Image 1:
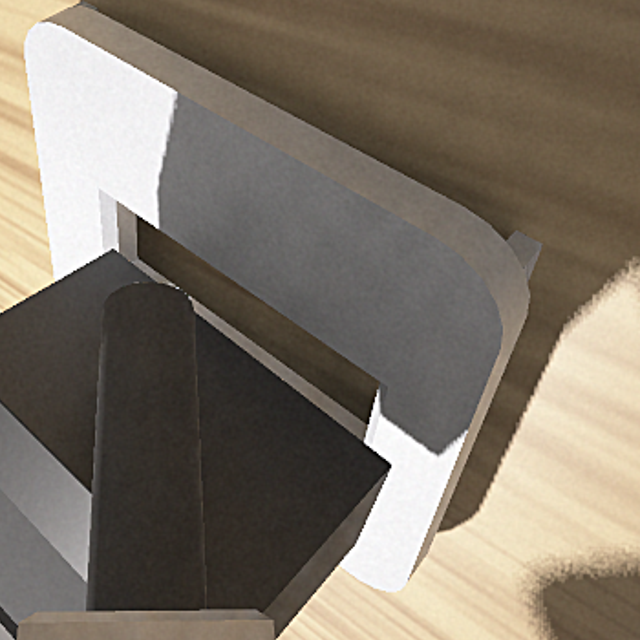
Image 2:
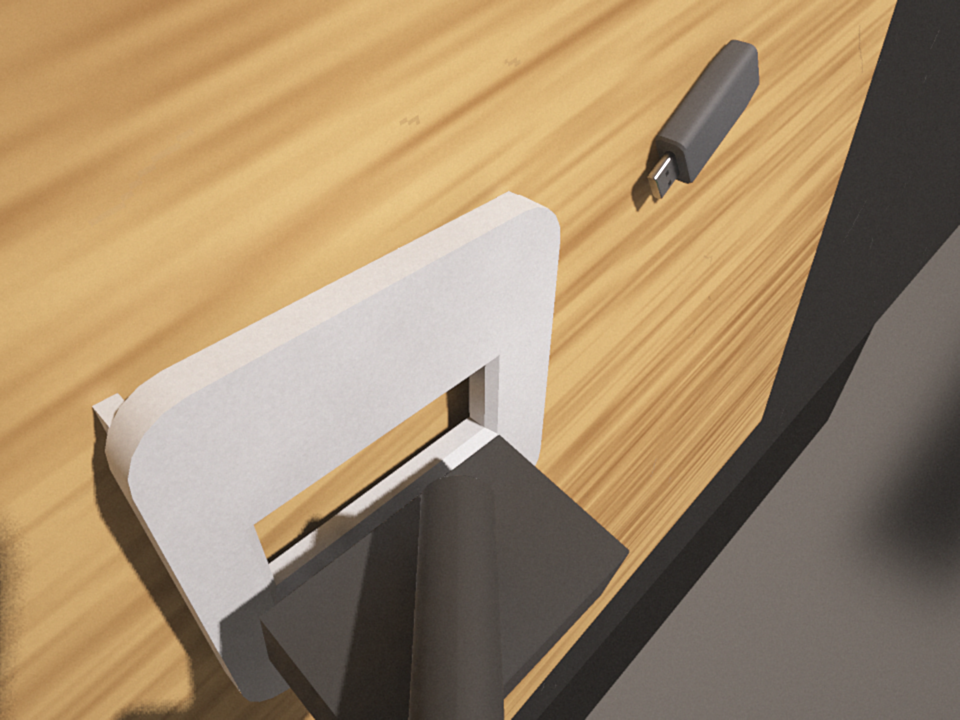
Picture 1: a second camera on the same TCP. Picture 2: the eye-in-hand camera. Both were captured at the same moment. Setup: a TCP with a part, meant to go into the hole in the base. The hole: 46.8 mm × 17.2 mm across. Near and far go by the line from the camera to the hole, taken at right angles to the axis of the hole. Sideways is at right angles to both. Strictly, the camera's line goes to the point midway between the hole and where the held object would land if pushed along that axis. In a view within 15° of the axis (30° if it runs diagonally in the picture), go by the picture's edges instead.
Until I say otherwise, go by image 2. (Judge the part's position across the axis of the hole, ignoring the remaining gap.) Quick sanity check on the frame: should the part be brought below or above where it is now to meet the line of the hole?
Above
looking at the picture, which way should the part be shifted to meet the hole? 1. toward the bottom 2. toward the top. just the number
2
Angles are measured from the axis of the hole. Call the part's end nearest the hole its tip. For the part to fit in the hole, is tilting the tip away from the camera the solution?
Yes
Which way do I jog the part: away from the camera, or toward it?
away
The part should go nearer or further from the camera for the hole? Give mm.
Further, 1 mm.
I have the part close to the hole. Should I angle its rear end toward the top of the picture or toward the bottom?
Top
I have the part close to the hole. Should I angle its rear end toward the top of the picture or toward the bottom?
Top
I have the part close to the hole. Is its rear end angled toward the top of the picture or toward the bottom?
Bottom
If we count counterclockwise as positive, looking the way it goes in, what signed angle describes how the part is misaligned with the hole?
-1.8°
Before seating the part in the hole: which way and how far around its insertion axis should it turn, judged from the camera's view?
counterclockwise 1.8°
